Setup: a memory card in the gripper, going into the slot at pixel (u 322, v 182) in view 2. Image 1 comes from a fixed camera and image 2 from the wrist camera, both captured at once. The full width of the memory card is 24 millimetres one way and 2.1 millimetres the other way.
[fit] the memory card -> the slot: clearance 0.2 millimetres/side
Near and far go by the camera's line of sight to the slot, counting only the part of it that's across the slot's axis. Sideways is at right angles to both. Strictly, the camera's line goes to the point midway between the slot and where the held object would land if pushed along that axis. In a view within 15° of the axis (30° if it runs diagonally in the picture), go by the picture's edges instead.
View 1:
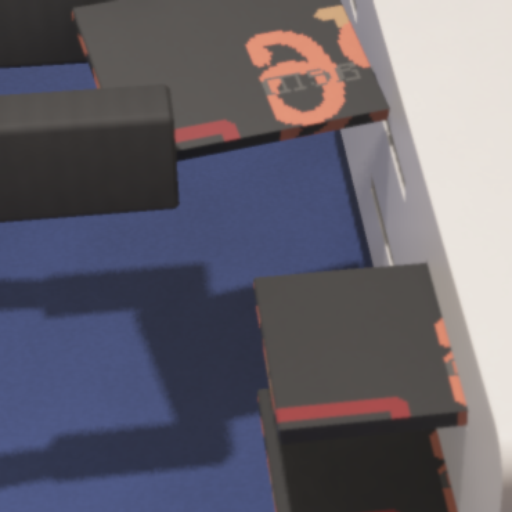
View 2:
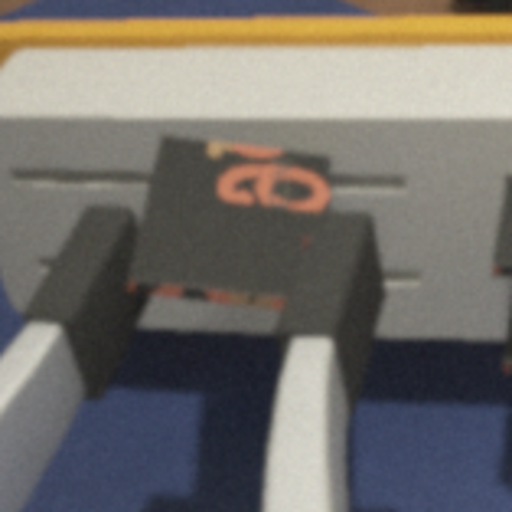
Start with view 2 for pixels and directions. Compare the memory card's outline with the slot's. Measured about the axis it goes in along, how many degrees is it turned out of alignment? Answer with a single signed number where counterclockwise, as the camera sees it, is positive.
-15 degrees
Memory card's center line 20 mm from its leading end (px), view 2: (234, 237)
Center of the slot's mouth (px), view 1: (388, 130)
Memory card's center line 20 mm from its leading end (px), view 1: (198, 70)
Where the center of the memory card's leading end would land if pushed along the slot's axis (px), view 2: (250, 141)
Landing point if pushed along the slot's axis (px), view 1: (376, 39)
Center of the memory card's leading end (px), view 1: (356, 41)
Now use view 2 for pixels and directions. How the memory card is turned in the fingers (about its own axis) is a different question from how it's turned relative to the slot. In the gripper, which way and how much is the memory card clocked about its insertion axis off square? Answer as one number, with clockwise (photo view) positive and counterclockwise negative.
15°
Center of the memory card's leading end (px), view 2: (245, 151)
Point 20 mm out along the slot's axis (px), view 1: (222, 142)
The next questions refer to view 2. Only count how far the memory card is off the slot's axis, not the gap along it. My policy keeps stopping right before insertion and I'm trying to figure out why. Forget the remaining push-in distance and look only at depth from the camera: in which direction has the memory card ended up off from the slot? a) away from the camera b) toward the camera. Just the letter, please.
b
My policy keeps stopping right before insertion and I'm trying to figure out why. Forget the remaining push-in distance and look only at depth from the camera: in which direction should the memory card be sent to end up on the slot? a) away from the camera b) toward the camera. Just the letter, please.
a
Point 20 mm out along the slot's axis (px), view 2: (288, 271)
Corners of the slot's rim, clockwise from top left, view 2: (240, 174), (404, 176), (406, 190), (243, 188)
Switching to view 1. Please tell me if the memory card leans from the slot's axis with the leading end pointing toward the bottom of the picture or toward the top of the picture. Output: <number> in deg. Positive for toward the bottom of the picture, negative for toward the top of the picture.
-7
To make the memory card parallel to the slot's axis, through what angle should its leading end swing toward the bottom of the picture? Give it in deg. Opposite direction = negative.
7
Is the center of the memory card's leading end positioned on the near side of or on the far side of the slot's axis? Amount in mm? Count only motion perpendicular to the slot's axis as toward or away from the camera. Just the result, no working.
4.0 mm to the far side
